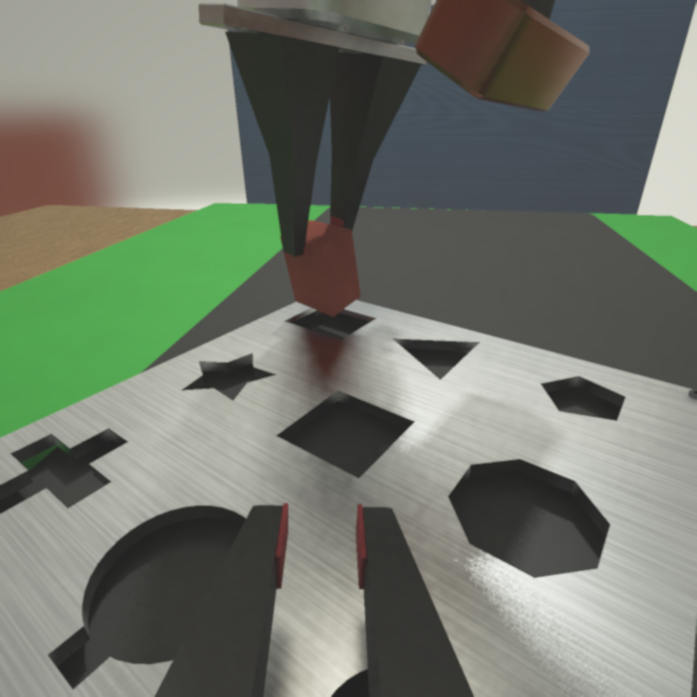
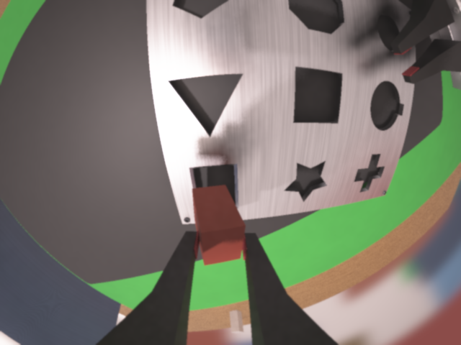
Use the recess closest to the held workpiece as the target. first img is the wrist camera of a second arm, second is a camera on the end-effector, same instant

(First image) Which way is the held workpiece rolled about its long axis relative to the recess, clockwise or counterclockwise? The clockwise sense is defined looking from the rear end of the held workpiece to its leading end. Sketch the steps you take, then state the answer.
Across its leading end, its midline runs from (313, 308) to (341, 289)
Matched to the recess, that would run from (315, 309) to (339, 289)
So it's rolled about 6° clockwise
Answer: clockwise
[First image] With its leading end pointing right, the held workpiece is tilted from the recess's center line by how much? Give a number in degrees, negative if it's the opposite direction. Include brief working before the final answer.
Leading end at (327, 299)
30 mm back along its center line: (318, 249)
If it were straight, that would be at (325, 245)
The difference has a component of 7.6 px left
At about 1.94 px/mm, that's 7.6 / 1.94 = 3.9 mm
Its rear end leans asin(3.9 / 30) = 7° that way, so its leading end points right
Answer: +7
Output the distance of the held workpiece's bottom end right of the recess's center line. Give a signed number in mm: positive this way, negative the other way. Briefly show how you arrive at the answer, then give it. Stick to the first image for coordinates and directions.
Leading end at (327, 299), recess at (330, 319)
Gap along the axis ≈ 9.0 mm
Pushed straight in, it lands at (328, 314)
Its miss has a component of 2.1 px left
Scale that way ≈ 1.81 px/mm
Offset = 2.1 / 1.81 = 1.2 mm
Answer: -1.2
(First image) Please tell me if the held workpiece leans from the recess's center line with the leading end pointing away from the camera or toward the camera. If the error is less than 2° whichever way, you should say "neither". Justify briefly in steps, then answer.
If it were straight, the held workpiece would be seen about 68° from end-on
It's seen about 59° from end-on
Its rear end leans 68 - 59 = 9° toward the camera, so its leading end points away from the camera
Answer: away
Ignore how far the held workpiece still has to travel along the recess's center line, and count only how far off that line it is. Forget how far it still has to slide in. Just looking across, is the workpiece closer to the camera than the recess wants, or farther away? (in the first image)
farther away
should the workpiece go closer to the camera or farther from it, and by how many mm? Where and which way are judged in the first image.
closer to the camera, 7.5 mm
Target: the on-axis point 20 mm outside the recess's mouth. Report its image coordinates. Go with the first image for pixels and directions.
(329, 284)
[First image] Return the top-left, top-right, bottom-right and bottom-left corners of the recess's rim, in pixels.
(288, 320), (321, 304), (372, 318), (340, 337)
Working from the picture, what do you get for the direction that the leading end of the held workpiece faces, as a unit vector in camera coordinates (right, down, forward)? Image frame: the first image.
[0.13, 0.78, 0.61]
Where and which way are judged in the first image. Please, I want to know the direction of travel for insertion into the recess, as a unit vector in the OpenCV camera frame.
[0.01, 0.88, 0.47]
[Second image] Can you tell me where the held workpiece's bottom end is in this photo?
(209, 204)
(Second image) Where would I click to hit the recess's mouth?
(215, 189)
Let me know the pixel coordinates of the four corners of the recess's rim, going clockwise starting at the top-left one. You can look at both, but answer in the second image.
(192, 169), (234, 166), (236, 206), (199, 209)
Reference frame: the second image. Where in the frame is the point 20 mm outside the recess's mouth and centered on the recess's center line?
(215, 208)
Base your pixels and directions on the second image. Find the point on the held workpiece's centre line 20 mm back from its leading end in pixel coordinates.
(215, 224)
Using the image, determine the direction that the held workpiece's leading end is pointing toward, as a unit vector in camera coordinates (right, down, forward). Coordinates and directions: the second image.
[-0.28, -0.46, 0.84]
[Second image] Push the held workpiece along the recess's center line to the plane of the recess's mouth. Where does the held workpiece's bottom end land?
(209, 196)
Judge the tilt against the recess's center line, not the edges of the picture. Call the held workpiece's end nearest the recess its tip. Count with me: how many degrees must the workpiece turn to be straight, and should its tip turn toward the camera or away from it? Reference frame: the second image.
2 degrees, toward the camera.
